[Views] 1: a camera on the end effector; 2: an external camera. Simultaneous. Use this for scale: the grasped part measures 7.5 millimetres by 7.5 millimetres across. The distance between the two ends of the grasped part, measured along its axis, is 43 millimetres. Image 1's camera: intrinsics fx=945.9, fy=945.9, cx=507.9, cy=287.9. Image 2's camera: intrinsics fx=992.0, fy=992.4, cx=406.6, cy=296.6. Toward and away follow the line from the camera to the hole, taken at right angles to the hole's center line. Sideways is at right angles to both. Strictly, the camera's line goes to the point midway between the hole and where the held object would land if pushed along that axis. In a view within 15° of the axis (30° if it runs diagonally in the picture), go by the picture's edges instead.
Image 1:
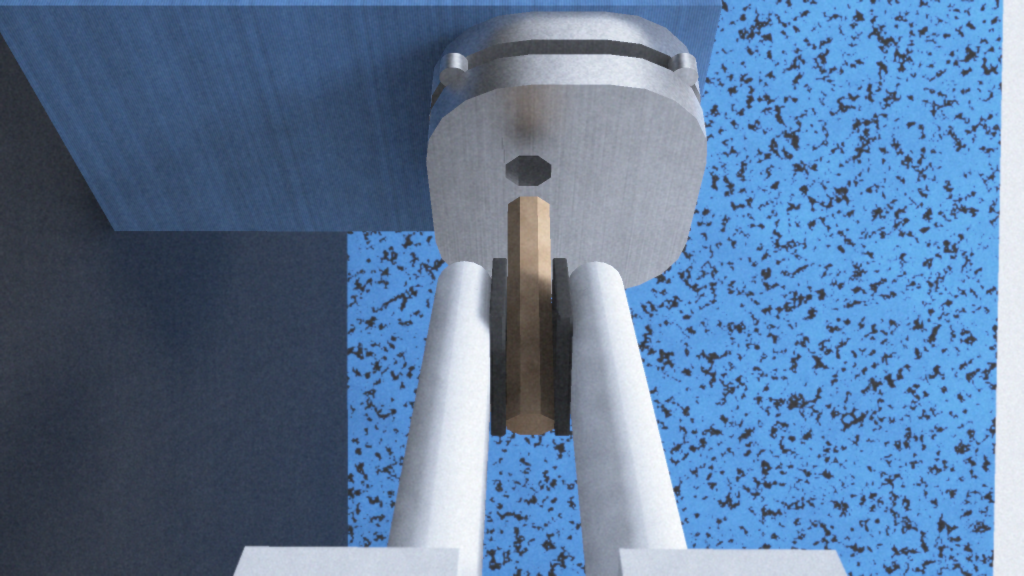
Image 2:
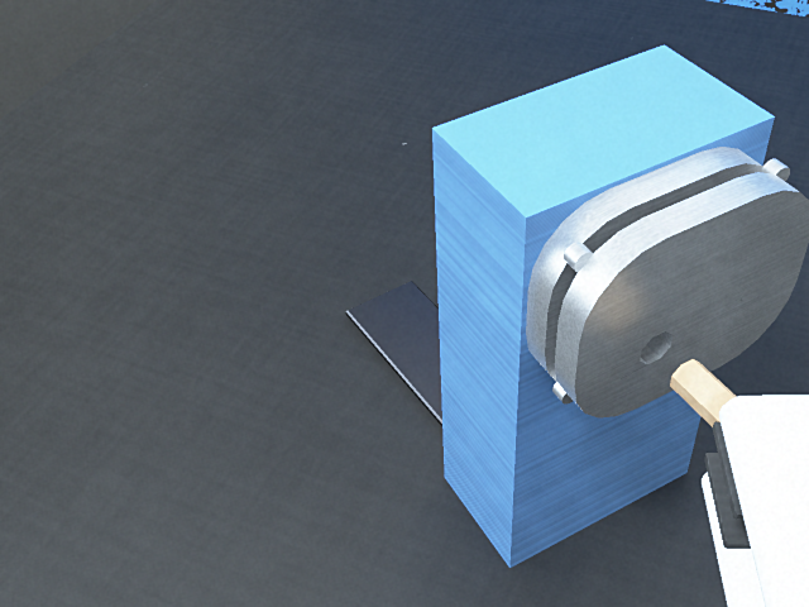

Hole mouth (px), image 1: (528, 171)
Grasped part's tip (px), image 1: (528, 209)
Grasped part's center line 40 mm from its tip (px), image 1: (530, 407)
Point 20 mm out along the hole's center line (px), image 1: (528, 257)
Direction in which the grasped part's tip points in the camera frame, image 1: [0.01, -0.83, 0.56]
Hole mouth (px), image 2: (656, 348)
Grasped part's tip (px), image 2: (684, 373)
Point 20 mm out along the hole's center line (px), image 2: (719, 408)
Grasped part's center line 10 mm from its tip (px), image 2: (716, 404)
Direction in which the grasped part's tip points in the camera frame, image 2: [-0.49, -0.58, 0.65]
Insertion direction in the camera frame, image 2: [-0.48, -0.59, 0.65]
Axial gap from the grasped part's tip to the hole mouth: 9 mm
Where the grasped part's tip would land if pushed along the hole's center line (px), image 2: (657, 347)
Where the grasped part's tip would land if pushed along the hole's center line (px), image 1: (528, 172)
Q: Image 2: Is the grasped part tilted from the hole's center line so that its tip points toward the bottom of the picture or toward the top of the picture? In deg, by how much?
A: 0 deg
